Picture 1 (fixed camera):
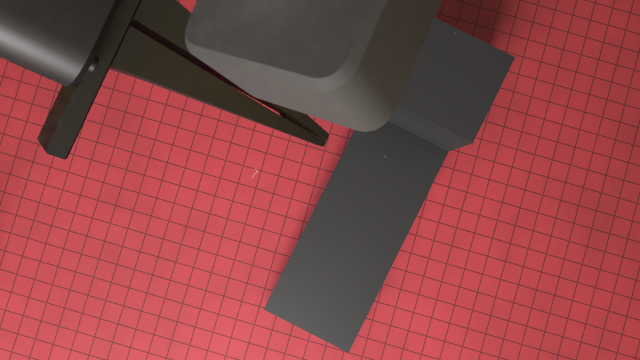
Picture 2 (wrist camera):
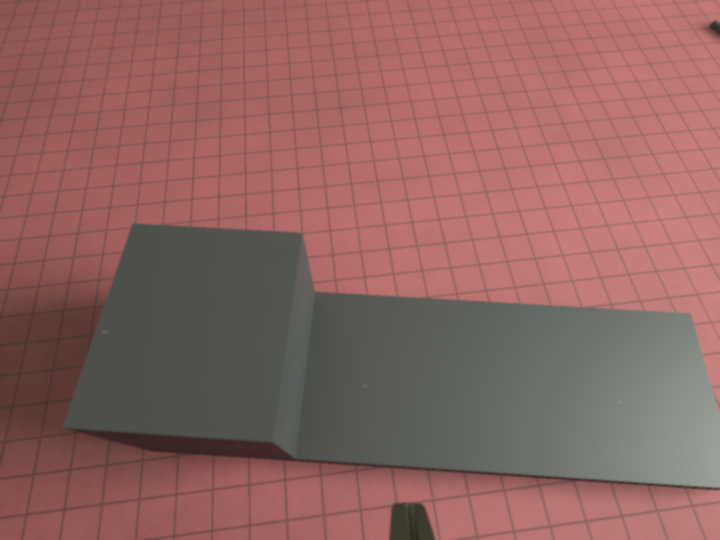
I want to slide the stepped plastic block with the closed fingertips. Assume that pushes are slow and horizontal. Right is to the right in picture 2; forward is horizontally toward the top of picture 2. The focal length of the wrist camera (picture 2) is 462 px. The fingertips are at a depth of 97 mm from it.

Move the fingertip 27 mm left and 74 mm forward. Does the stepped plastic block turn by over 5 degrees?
No
